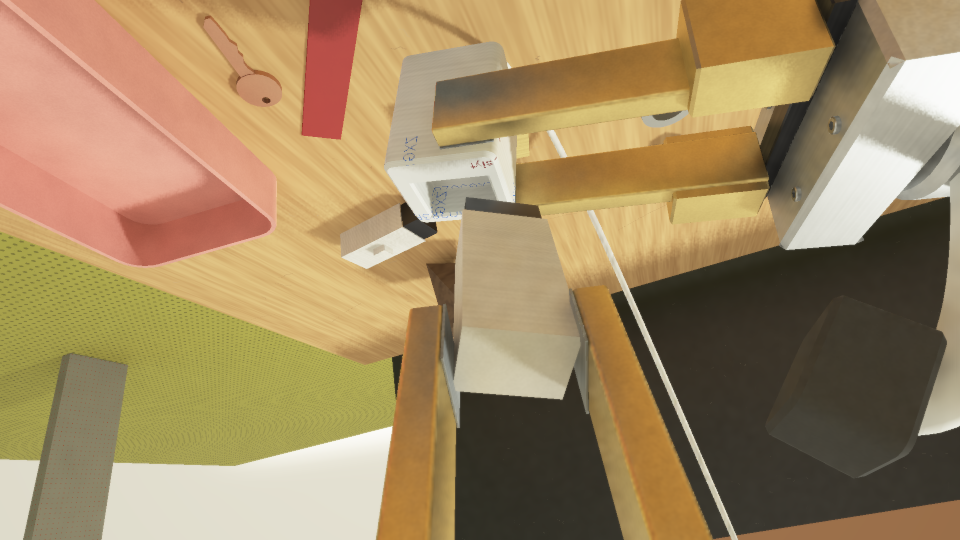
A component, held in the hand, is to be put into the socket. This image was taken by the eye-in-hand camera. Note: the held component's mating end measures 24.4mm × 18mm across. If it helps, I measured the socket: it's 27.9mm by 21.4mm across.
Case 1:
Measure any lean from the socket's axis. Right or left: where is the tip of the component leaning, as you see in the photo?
left
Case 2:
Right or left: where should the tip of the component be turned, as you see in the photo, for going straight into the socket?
right
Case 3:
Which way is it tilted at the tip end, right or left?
left
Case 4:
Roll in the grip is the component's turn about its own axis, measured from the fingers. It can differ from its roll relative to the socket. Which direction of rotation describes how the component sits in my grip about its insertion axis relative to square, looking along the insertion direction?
Clockwise
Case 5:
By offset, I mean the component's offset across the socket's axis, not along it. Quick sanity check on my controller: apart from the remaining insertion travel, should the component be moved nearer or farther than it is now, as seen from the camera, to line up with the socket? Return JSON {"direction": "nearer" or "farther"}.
{"direction": "farther"}
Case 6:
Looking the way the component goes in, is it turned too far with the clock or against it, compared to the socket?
With it
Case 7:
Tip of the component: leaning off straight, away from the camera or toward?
Away
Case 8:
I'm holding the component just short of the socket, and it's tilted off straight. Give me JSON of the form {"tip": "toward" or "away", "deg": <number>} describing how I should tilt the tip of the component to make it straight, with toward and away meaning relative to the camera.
{"tip": "toward", "deg": 31}
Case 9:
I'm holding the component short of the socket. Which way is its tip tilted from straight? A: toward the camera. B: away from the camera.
B
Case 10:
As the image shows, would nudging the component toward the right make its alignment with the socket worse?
Yes
